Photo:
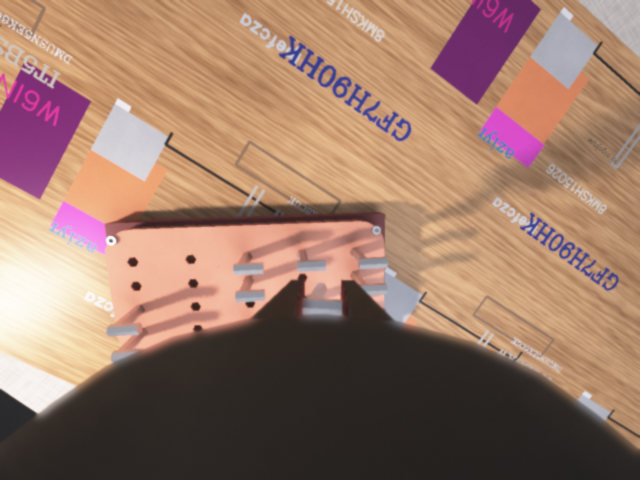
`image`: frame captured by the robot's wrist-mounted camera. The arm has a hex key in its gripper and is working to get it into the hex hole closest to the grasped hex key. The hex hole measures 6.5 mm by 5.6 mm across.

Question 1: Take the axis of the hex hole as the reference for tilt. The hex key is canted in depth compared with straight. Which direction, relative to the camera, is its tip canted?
Away from the camera

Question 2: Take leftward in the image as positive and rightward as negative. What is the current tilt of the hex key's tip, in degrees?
-10°

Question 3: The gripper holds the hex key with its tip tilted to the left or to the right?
The tip is tilted to the right.

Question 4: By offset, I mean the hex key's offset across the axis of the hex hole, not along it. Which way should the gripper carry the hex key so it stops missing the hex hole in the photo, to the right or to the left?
It should carry it to the left.

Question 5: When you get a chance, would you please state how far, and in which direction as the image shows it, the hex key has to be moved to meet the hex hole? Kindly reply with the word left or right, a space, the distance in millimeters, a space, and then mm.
left 8.7 mm

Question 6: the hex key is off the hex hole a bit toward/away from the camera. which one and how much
toward, 6.2 mm

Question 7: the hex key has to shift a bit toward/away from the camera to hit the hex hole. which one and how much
away, 6.2 mm
